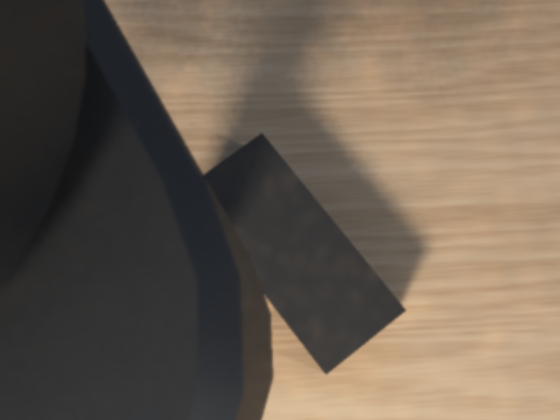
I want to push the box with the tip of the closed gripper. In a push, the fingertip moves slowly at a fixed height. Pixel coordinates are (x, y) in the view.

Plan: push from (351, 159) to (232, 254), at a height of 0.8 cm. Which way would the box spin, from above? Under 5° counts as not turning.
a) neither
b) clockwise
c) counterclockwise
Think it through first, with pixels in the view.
In the view, it goes mostly left.
The center of mass is at (293, 254).
The push's line passes above the center of mass.
Pushing left, above the center of mass, turns it counterclockwise.
Answer: c
